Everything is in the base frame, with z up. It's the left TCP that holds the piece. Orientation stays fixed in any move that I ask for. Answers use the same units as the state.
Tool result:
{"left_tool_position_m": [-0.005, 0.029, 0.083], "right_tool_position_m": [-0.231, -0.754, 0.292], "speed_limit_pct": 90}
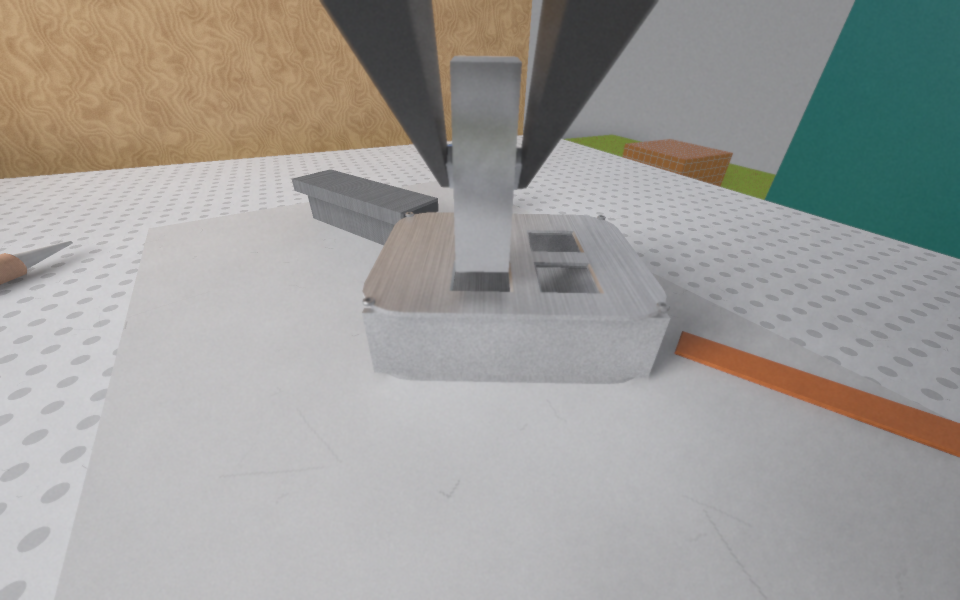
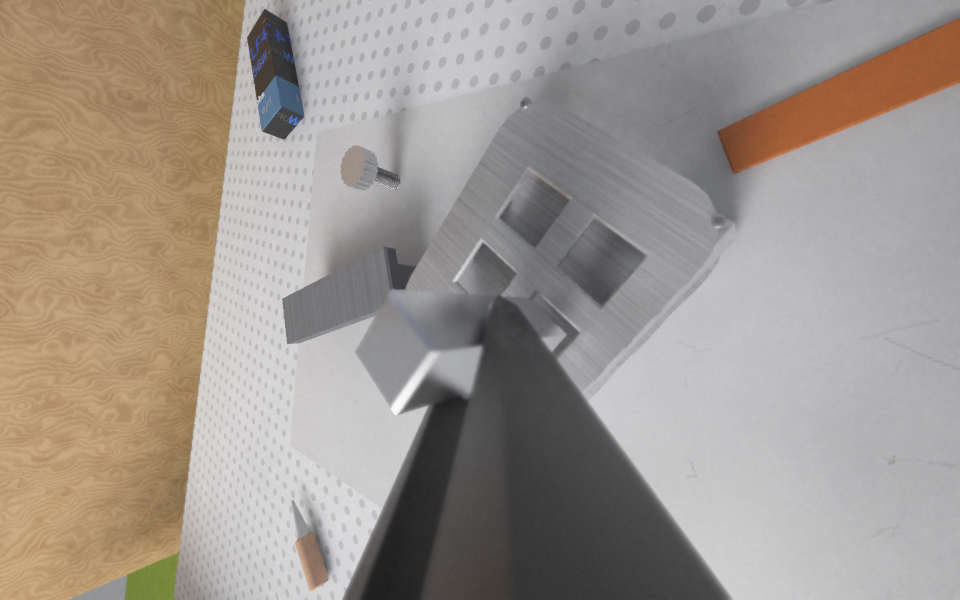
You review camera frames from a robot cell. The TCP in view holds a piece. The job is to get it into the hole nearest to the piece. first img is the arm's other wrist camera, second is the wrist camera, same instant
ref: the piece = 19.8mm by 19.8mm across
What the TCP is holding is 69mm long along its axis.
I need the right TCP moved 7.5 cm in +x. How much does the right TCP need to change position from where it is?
[0.075, 0.000, 0.000]

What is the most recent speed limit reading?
90%

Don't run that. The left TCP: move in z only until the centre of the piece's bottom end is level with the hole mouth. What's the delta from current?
[0.000, 0.000, -0.007]
